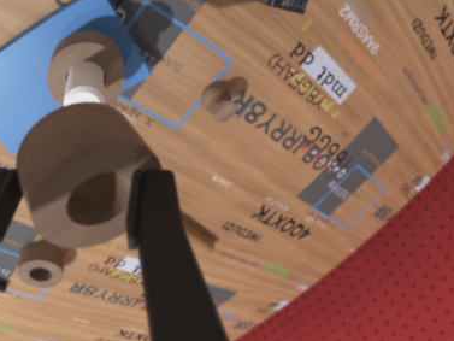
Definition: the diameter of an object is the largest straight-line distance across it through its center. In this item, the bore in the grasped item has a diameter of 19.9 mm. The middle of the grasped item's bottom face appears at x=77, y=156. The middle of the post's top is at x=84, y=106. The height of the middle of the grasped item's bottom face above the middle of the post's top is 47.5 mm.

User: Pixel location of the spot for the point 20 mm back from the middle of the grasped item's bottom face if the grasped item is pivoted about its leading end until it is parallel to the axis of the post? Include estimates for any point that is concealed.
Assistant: x=75, y=199

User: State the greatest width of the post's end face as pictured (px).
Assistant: 33 px

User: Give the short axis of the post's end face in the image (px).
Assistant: 29 px

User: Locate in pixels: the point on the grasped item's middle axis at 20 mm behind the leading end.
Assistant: x=99, y=198

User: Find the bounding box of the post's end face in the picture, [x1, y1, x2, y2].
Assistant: [67, 92, 100, 120]

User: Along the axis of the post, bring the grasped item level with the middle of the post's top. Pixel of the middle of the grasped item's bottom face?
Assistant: x=80, y=90

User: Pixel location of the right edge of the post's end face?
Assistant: x=100, y=107

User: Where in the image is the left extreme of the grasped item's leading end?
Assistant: x=16, y=168

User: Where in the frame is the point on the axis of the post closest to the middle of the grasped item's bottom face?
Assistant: x=82, y=175

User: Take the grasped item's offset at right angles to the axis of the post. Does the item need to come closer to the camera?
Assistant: No.

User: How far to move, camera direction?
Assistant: 7.6 mm away from the camera.

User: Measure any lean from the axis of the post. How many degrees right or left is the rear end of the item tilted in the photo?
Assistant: 20° right.

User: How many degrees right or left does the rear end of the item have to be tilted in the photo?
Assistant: 20° left.

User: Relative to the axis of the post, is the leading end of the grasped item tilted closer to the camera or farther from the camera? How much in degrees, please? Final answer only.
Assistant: Closer, 2°

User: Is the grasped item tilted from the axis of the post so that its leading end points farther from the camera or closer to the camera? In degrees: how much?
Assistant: Closer, 2°

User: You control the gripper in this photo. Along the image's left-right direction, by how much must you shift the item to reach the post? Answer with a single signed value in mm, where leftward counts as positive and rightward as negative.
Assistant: -1.8 mm

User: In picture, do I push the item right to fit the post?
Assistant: Yes

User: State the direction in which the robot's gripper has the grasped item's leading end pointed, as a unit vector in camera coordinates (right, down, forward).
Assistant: [-0.48, -0.61, 0.64]
